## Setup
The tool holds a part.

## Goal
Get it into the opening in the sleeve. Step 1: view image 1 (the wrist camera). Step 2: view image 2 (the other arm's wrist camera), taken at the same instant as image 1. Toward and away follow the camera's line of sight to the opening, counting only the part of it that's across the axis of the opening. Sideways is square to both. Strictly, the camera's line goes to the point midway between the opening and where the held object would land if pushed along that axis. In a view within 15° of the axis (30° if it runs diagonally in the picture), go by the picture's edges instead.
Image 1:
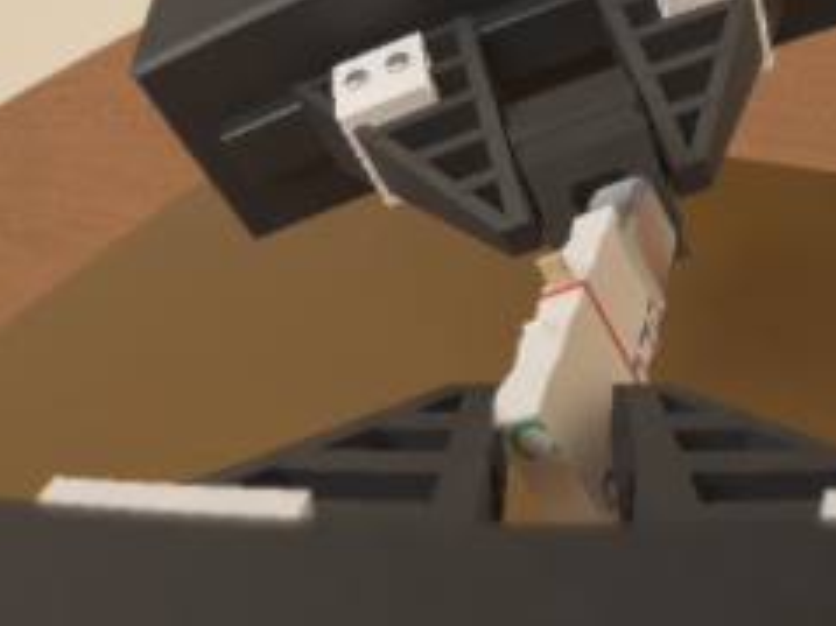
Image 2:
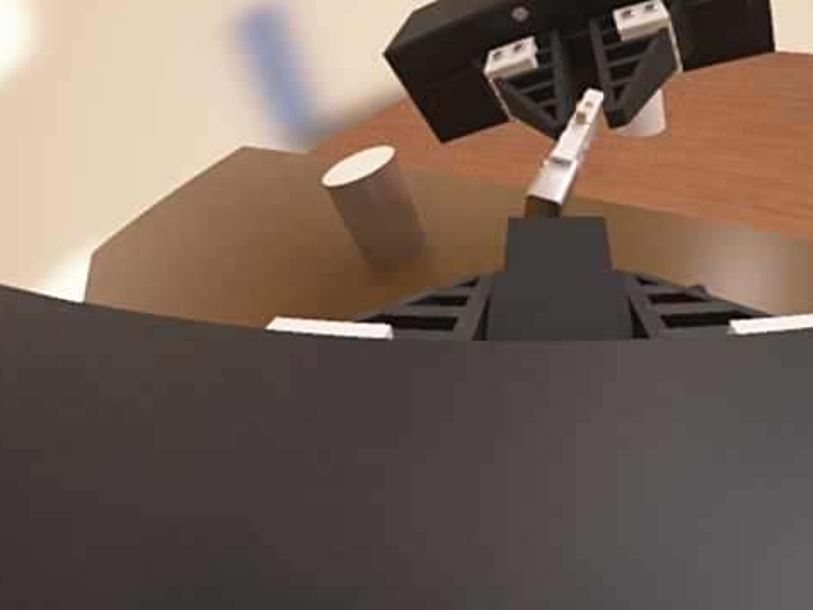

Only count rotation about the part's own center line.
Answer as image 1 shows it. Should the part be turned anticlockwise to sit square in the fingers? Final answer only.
no
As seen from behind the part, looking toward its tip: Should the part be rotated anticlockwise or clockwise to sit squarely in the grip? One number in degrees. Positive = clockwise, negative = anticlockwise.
28
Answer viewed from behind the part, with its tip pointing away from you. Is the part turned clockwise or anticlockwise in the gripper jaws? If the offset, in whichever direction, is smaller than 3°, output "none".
anticlockwise
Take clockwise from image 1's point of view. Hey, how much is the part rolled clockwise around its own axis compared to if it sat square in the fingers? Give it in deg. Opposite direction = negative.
-28
